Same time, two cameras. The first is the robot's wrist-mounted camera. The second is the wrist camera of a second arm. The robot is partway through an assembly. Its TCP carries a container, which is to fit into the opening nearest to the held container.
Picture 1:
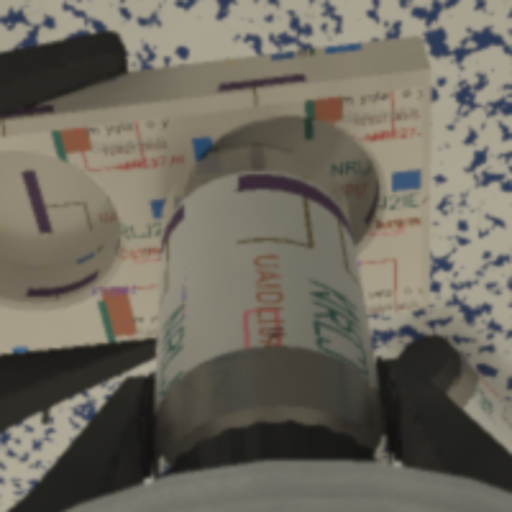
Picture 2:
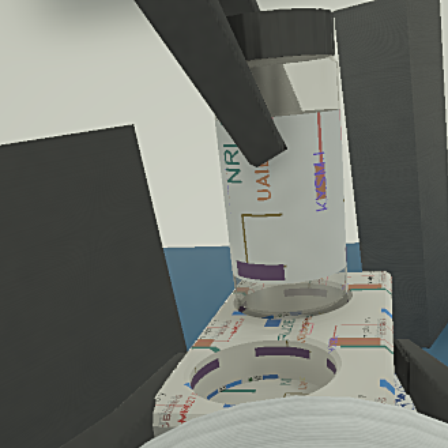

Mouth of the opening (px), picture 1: [284, 205]
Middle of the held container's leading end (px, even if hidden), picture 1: [254, 219]
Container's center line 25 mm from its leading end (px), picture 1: [259, 292]
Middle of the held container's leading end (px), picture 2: [291, 296]
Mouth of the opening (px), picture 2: [292, 297]
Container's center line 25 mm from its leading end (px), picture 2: [286, 230]
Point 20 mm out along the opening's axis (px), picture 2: [288, 246]
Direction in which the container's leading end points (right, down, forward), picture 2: [0.09, 0.92, 0.37]
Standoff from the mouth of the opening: 3 mm
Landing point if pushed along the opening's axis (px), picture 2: [292, 303]
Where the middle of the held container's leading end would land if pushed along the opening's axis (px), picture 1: [254, 212]
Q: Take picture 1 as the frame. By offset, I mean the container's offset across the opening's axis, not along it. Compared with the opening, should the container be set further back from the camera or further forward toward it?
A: Further forward
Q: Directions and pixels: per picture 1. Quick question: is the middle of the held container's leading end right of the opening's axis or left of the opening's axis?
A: Left
